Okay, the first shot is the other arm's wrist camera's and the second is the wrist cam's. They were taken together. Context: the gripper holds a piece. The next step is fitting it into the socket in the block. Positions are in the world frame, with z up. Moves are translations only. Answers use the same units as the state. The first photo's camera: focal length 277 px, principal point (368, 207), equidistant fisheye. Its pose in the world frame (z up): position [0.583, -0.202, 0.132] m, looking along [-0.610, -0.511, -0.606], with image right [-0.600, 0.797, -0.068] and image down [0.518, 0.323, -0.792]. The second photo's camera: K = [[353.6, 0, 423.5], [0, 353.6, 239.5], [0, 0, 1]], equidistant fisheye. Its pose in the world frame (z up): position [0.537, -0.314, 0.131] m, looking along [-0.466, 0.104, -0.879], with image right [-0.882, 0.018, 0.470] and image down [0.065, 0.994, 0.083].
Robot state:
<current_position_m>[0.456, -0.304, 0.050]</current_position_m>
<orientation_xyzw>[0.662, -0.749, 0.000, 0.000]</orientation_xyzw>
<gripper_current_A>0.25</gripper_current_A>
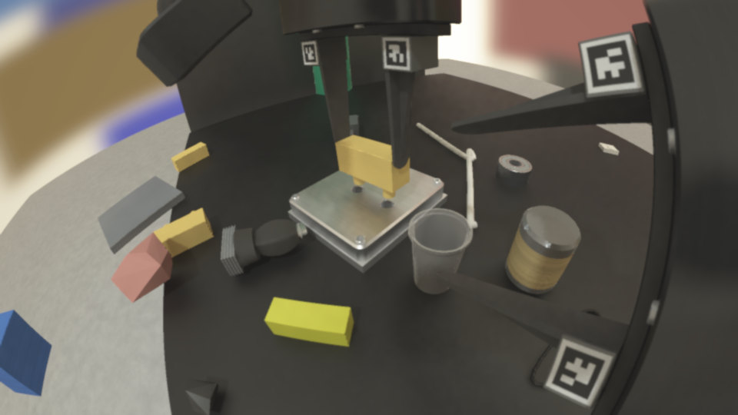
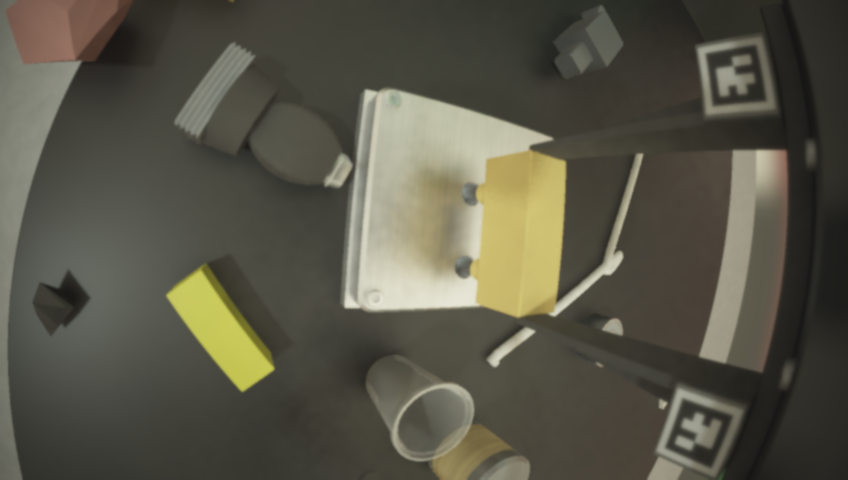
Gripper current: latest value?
0.25 A

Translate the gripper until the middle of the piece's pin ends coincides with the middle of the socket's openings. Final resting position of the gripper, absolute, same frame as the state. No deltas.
[0.459, -0.304, 0.045]
